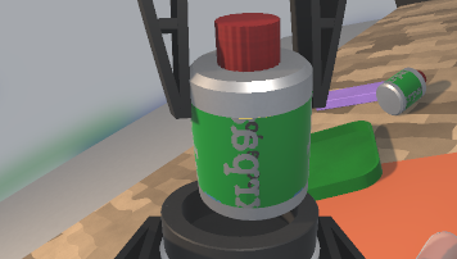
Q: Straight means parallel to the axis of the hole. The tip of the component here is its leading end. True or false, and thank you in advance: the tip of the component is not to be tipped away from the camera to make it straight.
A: True
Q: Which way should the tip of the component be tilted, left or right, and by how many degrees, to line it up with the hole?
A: Left, 2.3 degrees
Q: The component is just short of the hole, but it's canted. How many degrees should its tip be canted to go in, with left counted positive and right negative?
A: +2.3°
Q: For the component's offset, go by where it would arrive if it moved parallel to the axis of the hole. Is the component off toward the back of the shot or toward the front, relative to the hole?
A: Toward the back
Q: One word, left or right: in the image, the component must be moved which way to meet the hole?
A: left
